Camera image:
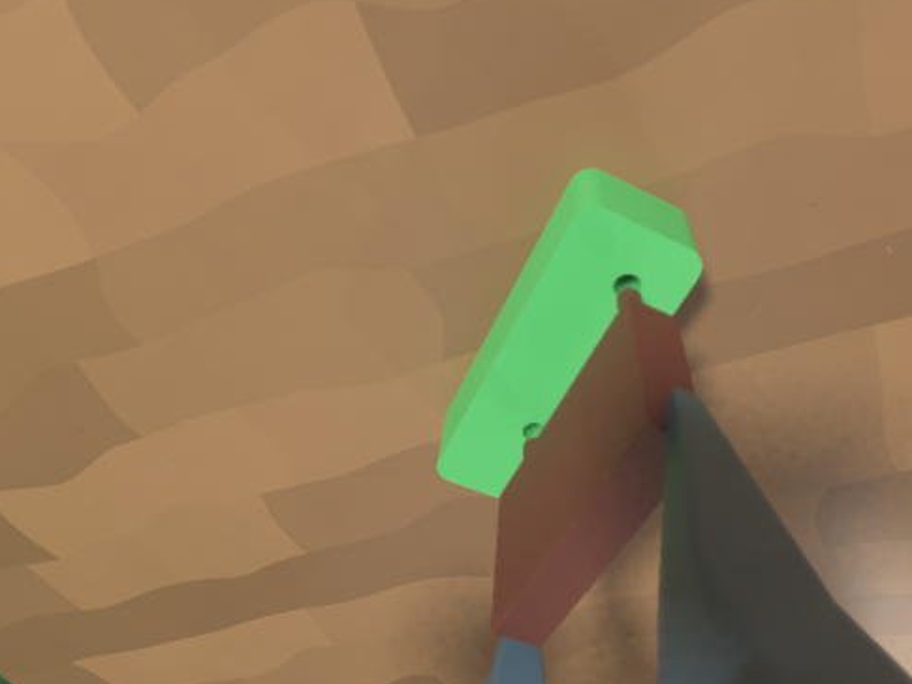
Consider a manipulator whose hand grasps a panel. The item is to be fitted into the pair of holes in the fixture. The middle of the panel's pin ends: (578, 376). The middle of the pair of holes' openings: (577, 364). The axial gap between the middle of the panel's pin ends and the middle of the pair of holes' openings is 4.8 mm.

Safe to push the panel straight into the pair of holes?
Yes. It's lined up and straight, so slide it straight in.
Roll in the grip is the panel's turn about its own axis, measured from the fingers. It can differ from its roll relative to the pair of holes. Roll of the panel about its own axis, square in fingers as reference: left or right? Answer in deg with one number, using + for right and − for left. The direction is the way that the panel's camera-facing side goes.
0
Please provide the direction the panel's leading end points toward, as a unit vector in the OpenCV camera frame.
[0.00, -0.62, 0.79]
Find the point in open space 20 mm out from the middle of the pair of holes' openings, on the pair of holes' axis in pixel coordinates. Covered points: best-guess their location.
(580, 418)
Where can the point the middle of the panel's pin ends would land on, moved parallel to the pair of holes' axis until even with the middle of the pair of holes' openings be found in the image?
(577, 364)
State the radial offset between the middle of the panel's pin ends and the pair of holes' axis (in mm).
0
